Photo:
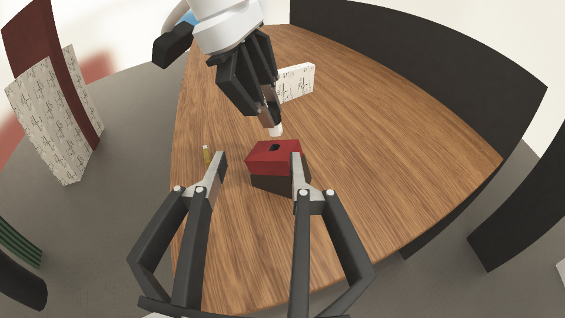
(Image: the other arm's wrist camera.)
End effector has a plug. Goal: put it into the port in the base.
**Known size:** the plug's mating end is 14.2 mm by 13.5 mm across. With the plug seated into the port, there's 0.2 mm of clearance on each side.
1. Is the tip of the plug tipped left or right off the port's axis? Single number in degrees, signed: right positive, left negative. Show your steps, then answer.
Tip at (277, 133)
30 mm back along its center line: (271, 113)
If it were straight, that would be at (269, 113)
The difference has a component of 2.5 px right
At about 0.82 px/mm, that's 2.5 / 0.82 = 3.0 mm
Its back end leans asin(3.0 / 30) = 6° that way, so its tip points left
Answer: -6
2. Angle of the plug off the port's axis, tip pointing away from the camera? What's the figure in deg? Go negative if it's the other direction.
+4
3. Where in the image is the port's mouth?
(274, 147)
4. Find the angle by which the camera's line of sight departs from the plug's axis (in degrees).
58
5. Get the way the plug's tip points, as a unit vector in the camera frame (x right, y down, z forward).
[0.19, 0.75, 0.63]
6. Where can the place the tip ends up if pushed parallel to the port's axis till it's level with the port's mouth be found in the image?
(281, 144)
